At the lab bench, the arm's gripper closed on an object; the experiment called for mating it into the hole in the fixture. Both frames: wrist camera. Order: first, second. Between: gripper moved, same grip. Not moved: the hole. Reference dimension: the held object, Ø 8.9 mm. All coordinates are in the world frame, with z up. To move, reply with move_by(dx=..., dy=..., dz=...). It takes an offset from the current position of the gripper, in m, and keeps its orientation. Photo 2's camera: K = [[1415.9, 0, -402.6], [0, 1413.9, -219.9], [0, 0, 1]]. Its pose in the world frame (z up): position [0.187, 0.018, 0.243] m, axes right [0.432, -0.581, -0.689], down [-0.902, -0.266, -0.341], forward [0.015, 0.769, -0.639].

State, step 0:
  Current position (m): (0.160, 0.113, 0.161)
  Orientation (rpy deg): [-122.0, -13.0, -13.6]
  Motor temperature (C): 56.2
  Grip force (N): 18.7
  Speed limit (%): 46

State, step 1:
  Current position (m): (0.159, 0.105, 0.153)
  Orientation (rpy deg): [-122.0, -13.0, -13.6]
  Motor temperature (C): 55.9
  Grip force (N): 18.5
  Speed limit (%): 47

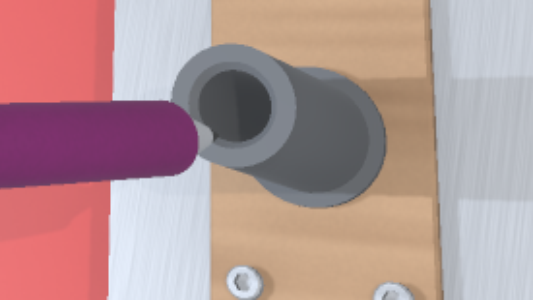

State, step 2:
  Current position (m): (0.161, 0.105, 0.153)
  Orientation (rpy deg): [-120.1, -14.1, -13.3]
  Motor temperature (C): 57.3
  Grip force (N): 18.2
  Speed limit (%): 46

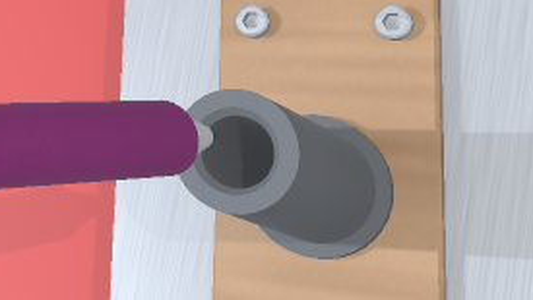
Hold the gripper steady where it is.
move_by(dx=0.000, dy=0.000, dz=0.000)
